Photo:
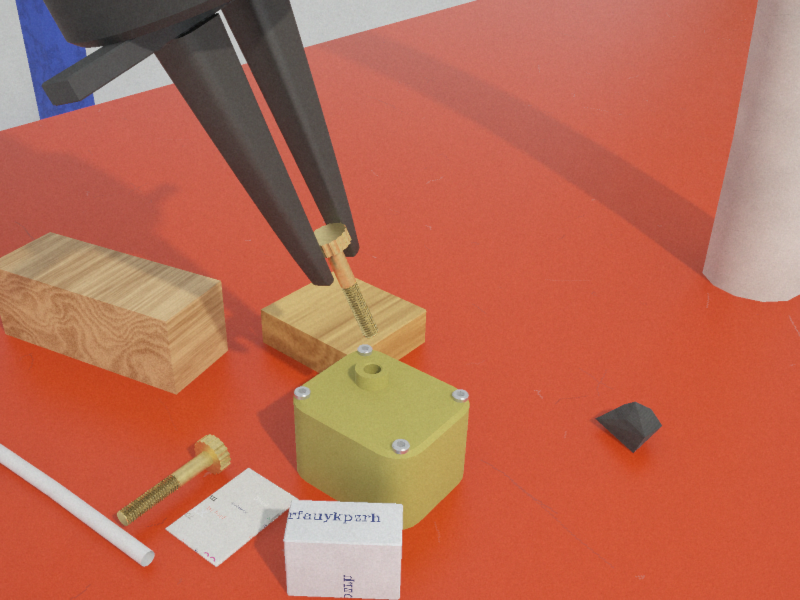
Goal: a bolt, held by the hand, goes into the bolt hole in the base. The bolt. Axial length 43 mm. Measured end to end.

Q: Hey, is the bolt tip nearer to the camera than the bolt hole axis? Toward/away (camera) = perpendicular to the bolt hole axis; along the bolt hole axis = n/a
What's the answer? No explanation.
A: no
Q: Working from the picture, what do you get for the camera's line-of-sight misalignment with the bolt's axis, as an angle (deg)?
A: 57
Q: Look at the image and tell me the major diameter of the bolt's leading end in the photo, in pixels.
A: 16
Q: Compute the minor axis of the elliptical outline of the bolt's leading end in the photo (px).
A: 9
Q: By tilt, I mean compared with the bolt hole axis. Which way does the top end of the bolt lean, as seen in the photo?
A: Left
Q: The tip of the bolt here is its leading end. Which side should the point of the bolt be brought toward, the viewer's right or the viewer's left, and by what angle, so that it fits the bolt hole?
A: The viewer's left, 21°
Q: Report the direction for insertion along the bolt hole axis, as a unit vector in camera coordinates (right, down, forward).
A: [-0.03, 0.85, 0.52]
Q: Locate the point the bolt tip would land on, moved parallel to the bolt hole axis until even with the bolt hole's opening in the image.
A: [370, 361]
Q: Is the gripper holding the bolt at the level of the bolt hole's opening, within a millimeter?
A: no
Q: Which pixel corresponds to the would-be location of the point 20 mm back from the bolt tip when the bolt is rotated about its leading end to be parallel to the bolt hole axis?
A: [371, 285]
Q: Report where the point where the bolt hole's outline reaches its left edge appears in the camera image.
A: [363, 367]
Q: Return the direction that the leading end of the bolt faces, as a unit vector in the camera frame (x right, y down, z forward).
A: [0.33, 0.79, 0.52]
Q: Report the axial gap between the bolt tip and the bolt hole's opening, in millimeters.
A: 12.3
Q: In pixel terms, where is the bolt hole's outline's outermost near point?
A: [372, 373]
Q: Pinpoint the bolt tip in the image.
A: [371, 333]
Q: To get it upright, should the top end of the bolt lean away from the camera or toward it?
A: away
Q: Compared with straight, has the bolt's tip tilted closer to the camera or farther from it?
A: Farther from the camera.
